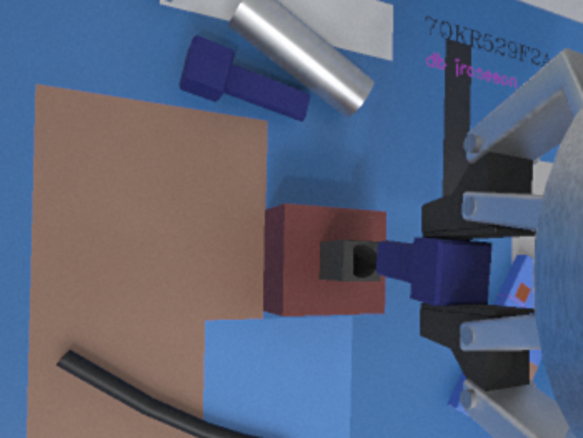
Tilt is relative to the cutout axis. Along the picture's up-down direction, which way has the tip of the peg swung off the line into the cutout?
Upward
